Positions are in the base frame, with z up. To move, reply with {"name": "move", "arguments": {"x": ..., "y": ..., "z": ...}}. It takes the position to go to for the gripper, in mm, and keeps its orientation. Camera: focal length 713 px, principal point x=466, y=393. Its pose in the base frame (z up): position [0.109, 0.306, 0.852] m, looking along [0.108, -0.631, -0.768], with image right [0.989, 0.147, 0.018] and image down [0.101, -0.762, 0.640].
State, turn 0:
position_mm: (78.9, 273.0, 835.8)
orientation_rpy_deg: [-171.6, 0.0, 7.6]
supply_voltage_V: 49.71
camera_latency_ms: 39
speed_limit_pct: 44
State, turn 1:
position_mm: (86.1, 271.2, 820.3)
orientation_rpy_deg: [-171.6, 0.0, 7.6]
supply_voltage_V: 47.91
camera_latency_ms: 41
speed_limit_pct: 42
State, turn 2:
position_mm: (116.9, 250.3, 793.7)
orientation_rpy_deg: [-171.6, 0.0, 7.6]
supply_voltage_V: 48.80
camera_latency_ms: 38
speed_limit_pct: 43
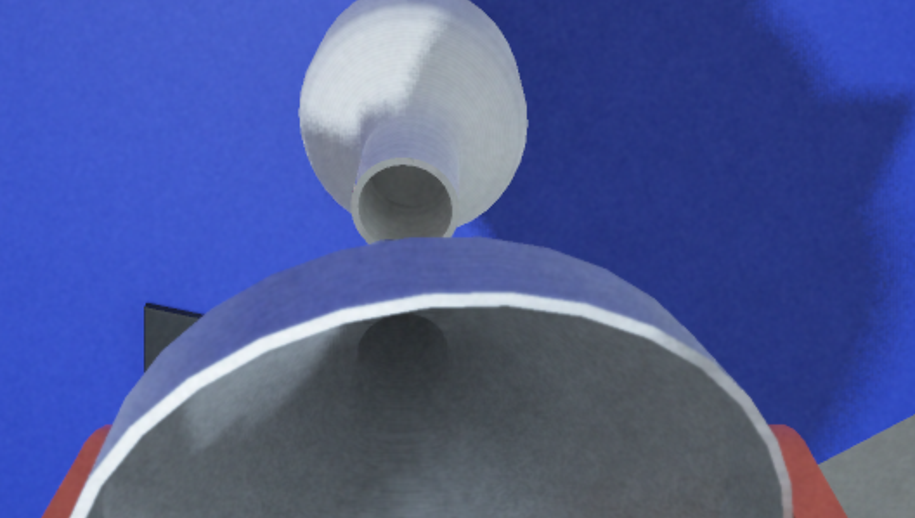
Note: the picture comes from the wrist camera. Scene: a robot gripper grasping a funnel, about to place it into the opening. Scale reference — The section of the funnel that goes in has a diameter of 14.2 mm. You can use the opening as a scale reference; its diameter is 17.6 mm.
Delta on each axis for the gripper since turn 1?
(30.8, -20.9, -26.6)
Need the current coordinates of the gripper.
(116.9, 250.3, 793.7)
